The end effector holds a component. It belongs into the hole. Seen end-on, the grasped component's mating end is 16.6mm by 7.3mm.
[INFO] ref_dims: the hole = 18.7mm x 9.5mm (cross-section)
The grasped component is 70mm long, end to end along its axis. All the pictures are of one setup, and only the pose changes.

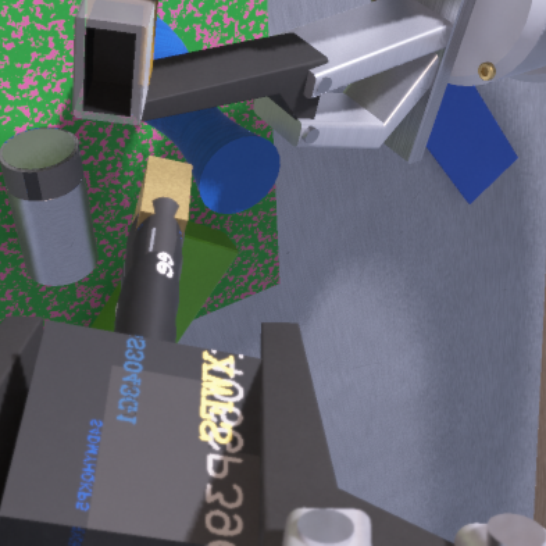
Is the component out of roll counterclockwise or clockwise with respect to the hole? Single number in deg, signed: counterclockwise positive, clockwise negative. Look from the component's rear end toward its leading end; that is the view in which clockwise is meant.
-7
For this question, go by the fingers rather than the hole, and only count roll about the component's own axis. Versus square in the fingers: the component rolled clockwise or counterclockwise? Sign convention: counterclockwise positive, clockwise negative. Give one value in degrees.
-15
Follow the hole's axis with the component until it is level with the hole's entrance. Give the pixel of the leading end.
(175, 107)

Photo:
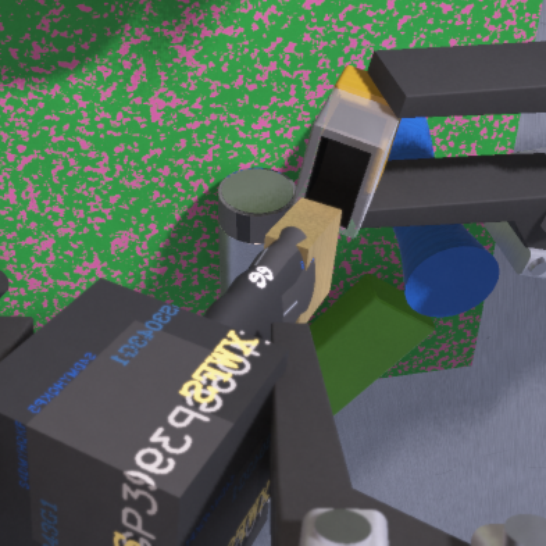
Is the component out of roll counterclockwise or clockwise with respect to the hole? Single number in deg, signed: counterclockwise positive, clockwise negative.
+9
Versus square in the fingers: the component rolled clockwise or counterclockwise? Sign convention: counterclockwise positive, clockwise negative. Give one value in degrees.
-4
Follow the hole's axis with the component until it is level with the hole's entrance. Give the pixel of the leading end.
(340, 193)

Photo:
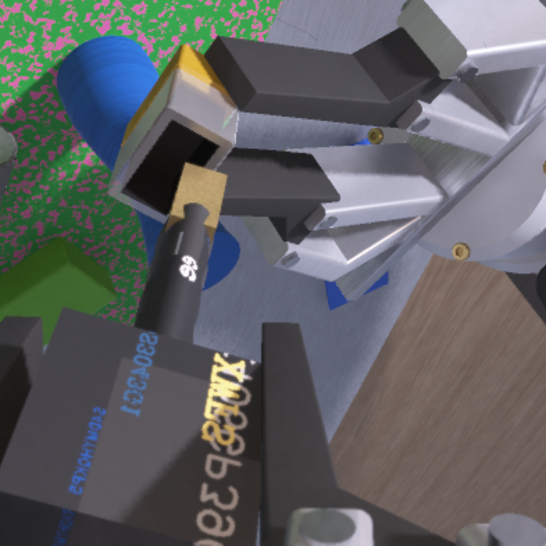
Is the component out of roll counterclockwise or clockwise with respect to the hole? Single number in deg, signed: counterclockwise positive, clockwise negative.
+16
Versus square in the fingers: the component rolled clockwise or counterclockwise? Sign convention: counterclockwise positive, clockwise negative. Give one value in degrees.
-16
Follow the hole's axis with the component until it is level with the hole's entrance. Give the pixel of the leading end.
(196, 189)

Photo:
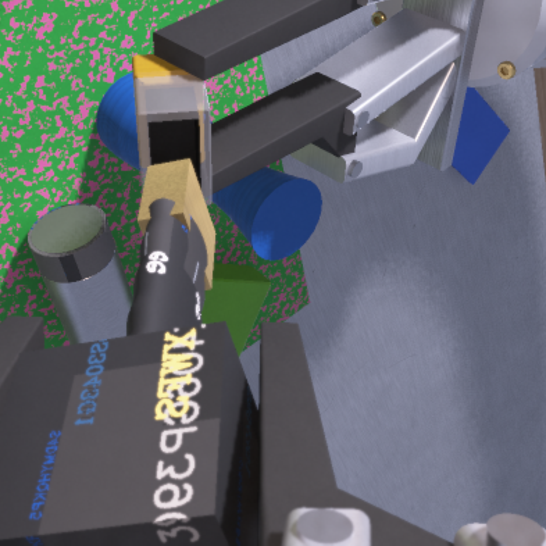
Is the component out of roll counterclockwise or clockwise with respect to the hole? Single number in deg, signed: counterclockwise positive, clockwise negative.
+14
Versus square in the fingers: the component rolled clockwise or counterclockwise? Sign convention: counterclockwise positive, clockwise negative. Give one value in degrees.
+14
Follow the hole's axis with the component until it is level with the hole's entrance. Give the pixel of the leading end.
(175, 143)

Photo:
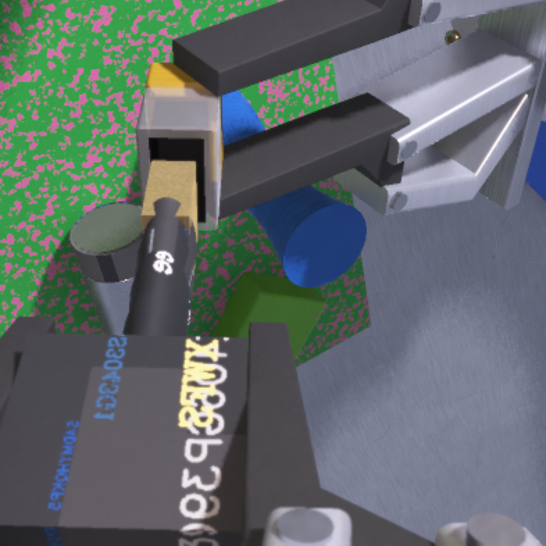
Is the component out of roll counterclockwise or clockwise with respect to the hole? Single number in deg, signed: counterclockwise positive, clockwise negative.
0
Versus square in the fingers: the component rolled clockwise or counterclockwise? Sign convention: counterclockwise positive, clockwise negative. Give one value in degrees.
0
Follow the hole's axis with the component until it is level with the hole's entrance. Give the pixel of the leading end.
(178, 181)

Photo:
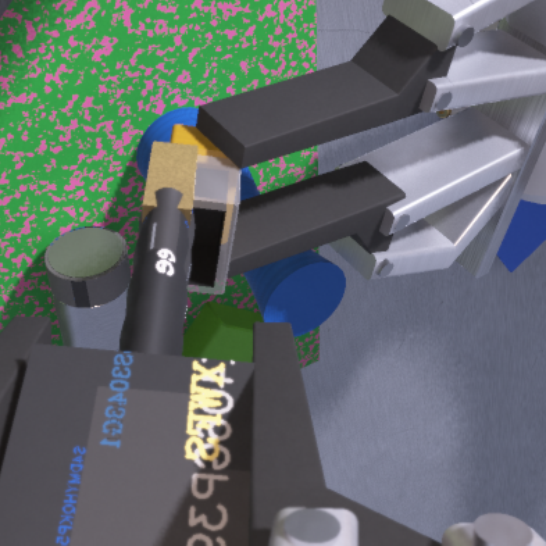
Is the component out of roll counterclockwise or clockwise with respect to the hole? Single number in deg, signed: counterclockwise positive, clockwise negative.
+2
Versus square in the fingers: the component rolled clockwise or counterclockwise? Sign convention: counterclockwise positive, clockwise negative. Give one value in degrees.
-6
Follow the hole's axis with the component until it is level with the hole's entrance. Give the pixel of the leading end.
(174, 173)

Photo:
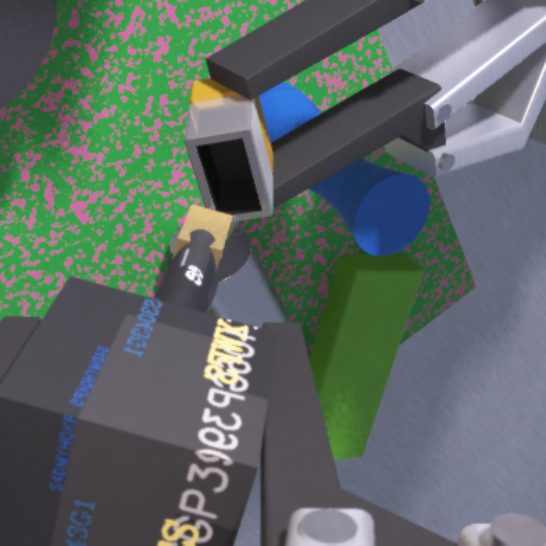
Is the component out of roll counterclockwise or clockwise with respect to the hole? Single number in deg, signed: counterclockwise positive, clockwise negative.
-25
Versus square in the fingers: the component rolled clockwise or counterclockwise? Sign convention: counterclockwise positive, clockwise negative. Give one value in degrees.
-13
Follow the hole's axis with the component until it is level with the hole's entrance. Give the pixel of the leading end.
(210, 166)

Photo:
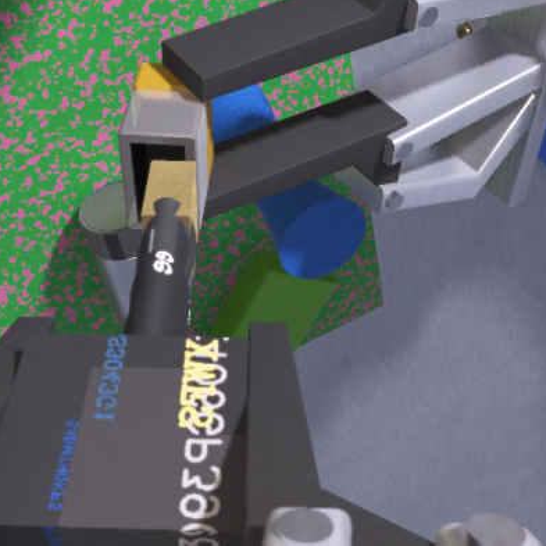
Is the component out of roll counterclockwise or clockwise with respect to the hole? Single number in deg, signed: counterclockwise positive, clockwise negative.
0
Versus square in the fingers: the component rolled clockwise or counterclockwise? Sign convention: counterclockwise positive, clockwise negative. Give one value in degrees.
0
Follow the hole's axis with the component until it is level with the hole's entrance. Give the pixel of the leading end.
(179, 179)
